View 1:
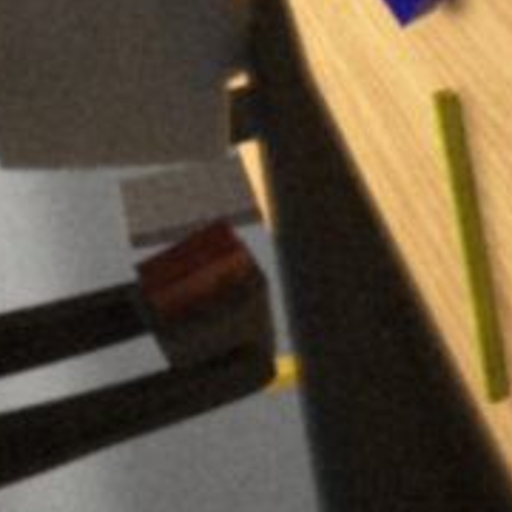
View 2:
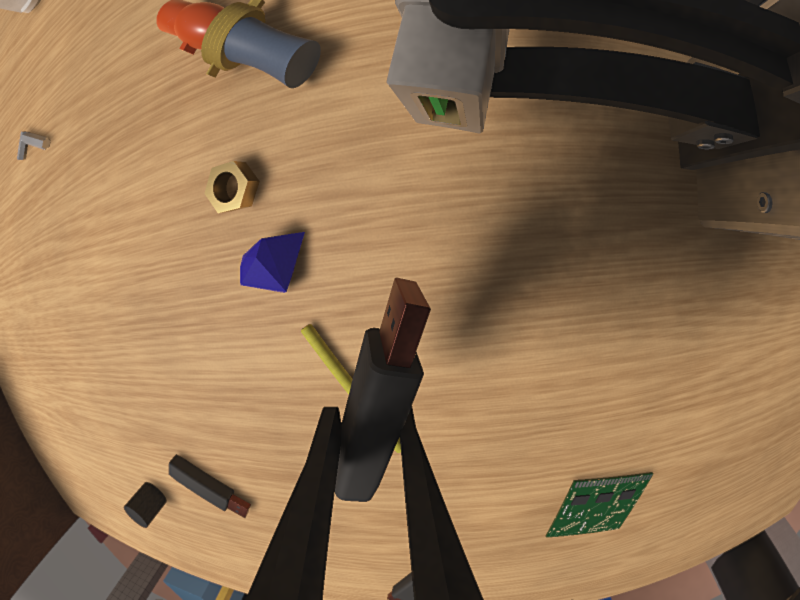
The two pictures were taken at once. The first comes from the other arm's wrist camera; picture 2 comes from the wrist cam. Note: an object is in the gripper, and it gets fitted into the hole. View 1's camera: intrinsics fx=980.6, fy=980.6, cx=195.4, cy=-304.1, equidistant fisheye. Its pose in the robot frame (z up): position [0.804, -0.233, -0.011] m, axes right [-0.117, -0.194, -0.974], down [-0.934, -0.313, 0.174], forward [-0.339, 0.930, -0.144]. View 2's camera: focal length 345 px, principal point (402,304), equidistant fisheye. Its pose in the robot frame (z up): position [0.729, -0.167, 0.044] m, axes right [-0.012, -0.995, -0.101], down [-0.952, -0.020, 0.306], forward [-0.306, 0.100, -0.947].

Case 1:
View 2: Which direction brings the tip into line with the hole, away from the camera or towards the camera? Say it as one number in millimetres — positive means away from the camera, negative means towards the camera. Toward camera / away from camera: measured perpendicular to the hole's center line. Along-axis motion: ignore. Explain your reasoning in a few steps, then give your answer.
View 2: tip at (411,291), hole at (441,111)
View 1: tip at (187,255), hole at (111,112)
Let g be the gap along the axis, d the offset away from view 2's camera, and s the offset to the right in view 2
s ≈ 1.1 mm
In view 2 it looks 30.2 mm out along the axis: 0.96 g + 0.29 d = 30.2
In view 1 it looks 5.7 mm across the axis (right is positive): 1.0 d + 0.06 s = 5.7
Solving: g = 29.8 mm, d = 5.6 mm
Final answer: -5.6
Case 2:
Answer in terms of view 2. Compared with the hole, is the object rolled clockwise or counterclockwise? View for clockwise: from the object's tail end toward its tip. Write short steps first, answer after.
Across its tip, its midline runs from (399,288) to (423,293)
Matched to the hole, that would run from (399,286) to (424,295)
So it's rolled about 25° clockwise
Final answer: clockwise
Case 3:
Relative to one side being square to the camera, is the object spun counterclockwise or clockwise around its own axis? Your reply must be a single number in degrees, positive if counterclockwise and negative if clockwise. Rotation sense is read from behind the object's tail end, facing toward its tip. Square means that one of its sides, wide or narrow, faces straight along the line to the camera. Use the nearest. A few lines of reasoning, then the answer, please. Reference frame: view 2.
Across its tip, its midline runs from (399,288) to (423,293)
Square to the camera, that would run from (399,287) to (424,295)
So it's rolled about 17° clockwise
Final answer: -17
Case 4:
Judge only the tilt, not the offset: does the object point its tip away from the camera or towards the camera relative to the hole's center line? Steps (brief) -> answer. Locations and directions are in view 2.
If it were straight, the object would be seen about 103° from end-on
It's seen about 109° from end-on
Its tail end leans 109 - 103 = 6° away from the camera, so its tip points towards the camera
Final answer: towards
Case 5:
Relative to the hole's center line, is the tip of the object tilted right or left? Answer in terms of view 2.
right
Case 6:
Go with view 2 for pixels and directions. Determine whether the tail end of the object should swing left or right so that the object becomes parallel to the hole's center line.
right
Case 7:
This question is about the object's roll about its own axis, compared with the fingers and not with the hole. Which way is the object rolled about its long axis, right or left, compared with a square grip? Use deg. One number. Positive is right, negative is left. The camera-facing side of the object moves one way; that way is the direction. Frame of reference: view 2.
6
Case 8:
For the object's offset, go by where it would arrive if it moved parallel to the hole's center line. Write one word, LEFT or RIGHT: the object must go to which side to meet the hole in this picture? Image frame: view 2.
LEFT
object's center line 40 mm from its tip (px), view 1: (218,342)
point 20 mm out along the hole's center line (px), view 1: (129,217)
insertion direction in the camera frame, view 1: [-0.03, -0.86, -0.51]
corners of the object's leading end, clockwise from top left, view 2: (394,276), (417,281), (432,308), (405,303)
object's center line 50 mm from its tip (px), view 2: (353,473)
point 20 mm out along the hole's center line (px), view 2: (415,236)
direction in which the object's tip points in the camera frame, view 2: [0.27, -0.89, -0.37]
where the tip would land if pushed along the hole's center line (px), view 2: (446,122)
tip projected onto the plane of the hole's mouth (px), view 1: (176,109)
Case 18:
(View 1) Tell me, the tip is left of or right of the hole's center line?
right
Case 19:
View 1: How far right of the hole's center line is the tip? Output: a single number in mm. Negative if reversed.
5.8
